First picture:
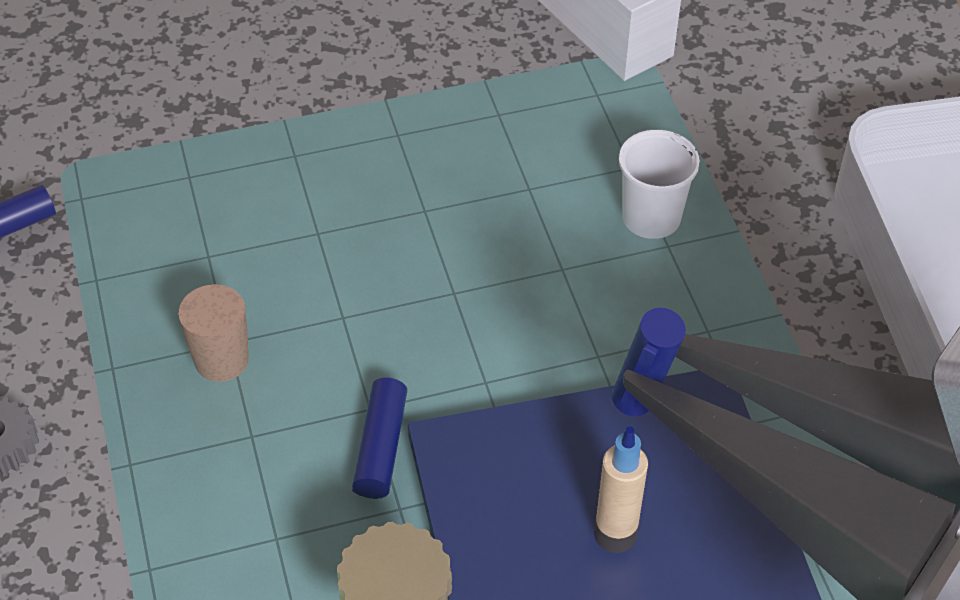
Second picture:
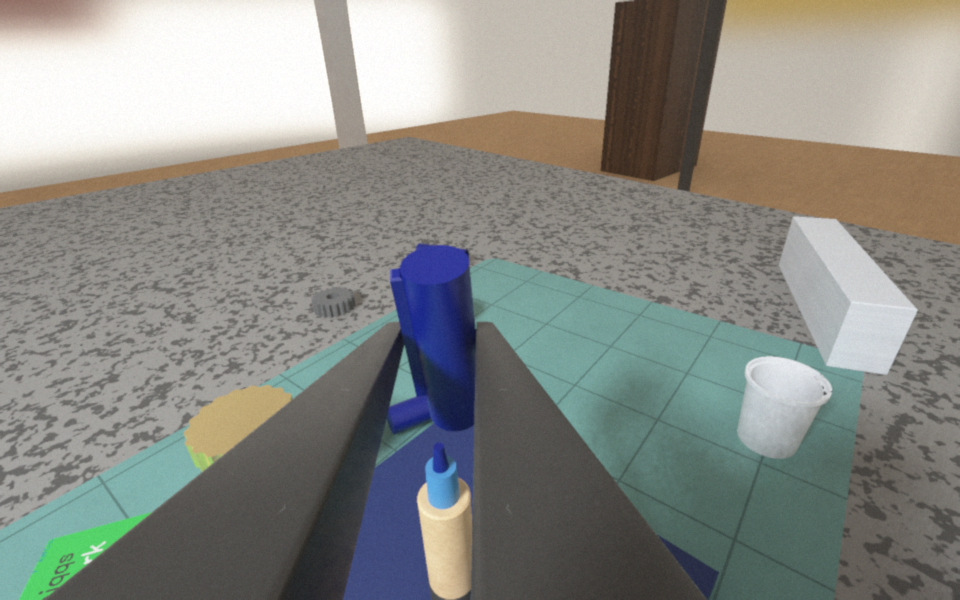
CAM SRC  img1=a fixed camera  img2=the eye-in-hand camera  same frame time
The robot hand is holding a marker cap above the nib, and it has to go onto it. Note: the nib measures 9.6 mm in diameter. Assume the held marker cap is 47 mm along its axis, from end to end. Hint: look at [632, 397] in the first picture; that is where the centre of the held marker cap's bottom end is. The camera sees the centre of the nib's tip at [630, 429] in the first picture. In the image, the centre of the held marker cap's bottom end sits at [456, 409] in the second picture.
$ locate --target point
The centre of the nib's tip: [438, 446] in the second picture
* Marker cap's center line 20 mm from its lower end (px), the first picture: [644, 369]
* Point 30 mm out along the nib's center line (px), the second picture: [429, 356]
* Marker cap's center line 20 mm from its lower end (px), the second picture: [448, 357]
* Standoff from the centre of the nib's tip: 10 mm
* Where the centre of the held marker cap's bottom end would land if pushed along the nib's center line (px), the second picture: [458, 436]
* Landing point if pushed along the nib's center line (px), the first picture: [630, 414]

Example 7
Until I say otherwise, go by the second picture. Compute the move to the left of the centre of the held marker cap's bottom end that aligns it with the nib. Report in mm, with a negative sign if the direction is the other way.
6

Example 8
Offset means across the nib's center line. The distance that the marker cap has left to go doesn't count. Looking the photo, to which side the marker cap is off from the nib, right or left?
Right

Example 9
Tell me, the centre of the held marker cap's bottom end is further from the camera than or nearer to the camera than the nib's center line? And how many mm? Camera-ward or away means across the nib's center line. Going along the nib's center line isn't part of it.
3 mm further

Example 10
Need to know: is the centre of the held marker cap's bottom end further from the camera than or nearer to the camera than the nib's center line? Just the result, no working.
Further

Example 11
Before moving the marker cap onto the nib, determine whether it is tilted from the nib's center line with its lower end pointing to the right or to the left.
Right

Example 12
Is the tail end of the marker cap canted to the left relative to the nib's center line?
Yes

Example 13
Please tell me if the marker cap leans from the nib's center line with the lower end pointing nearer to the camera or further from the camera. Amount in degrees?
9° further
